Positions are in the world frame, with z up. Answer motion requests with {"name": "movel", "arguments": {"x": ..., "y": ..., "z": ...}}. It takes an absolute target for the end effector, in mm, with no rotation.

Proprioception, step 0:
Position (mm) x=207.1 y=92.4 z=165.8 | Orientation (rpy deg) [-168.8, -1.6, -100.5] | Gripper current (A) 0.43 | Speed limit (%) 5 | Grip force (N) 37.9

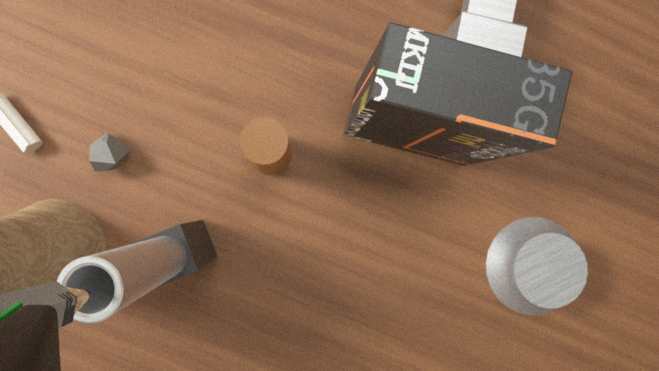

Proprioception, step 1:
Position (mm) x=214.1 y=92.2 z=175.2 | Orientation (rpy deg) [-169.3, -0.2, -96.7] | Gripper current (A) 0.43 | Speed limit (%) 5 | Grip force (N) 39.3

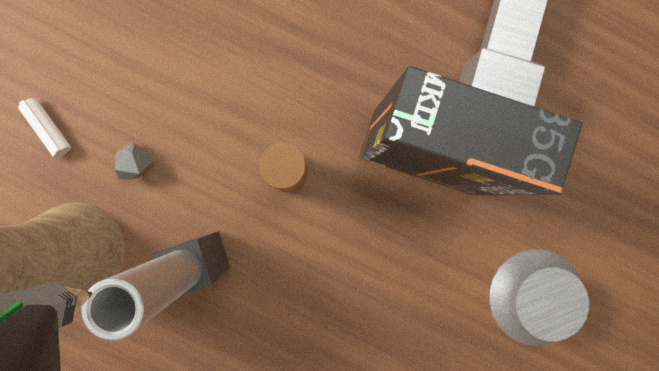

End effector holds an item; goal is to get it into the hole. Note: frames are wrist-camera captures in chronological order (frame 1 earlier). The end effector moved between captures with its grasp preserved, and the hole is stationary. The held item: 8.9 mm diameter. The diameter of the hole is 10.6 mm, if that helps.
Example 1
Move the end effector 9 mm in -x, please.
{"name": "movel", "arguments": {"x": 205.1, "y": 92.2, "z": 175.2}}
